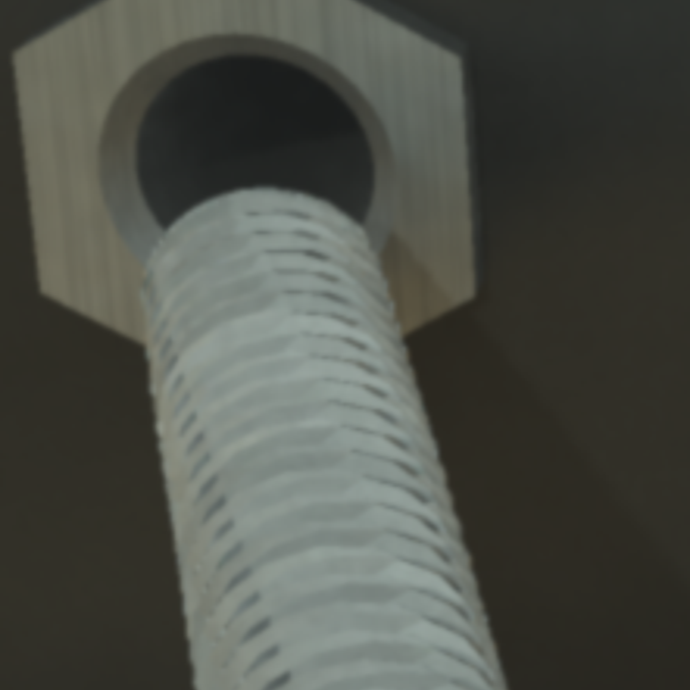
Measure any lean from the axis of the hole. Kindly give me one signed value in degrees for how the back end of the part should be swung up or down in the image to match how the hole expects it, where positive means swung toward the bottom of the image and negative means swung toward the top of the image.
-7.7°
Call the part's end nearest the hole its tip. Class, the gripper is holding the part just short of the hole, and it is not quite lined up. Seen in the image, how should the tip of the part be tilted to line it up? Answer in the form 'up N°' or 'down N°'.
down 7.7°
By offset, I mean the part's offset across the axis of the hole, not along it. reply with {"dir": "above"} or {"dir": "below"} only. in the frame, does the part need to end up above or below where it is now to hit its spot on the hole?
{"dir": "above"}
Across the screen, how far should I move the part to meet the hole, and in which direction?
3 mm to the left
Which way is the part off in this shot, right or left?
It's off to the right.
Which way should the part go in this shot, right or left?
It should go left.
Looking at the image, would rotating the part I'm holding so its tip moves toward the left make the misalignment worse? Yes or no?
Yes
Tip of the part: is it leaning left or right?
Left.
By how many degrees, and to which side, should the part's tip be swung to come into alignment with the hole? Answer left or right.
17.0 degrees, right
